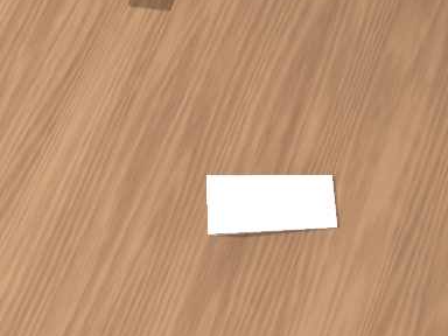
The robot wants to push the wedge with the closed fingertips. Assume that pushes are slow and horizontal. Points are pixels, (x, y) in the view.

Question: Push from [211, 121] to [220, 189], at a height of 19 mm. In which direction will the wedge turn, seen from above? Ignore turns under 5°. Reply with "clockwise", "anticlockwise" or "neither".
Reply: anticlockwise
